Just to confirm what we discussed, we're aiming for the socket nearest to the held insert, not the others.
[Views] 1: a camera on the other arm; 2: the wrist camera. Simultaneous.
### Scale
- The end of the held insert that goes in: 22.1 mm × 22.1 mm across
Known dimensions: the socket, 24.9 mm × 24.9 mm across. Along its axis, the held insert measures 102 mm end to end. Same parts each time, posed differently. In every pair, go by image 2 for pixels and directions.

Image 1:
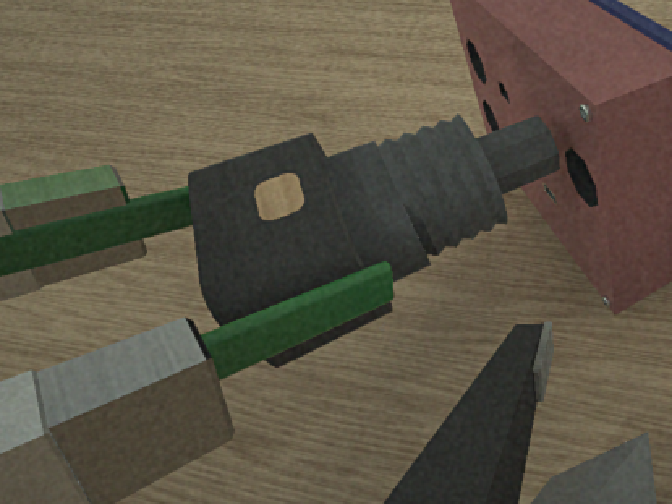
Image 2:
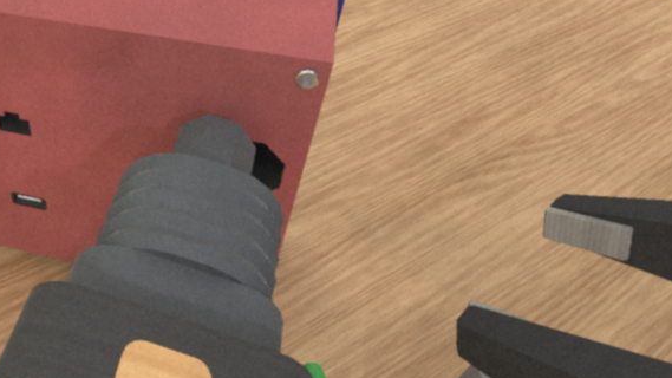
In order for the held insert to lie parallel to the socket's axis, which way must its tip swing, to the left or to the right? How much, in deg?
0 degrees
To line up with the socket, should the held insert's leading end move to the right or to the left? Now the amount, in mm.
10 mm right
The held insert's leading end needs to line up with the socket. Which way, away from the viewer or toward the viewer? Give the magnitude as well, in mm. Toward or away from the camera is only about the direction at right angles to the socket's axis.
16 mm away
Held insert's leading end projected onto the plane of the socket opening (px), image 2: (219, 126)

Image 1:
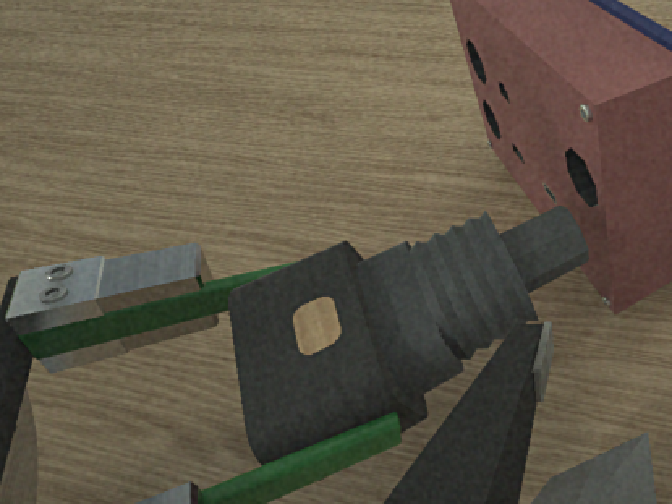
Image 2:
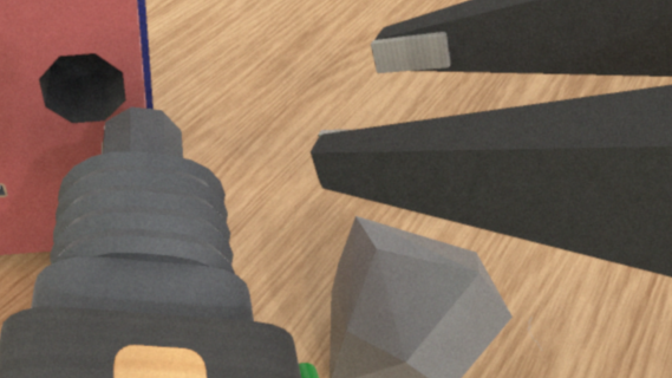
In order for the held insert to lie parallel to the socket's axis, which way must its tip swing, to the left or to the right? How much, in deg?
2 degrees left
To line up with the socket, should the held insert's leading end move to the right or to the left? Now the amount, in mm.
17 mm left
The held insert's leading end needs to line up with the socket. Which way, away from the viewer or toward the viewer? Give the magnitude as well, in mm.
7 mm toward
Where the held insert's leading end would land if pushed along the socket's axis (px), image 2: (139, 108)
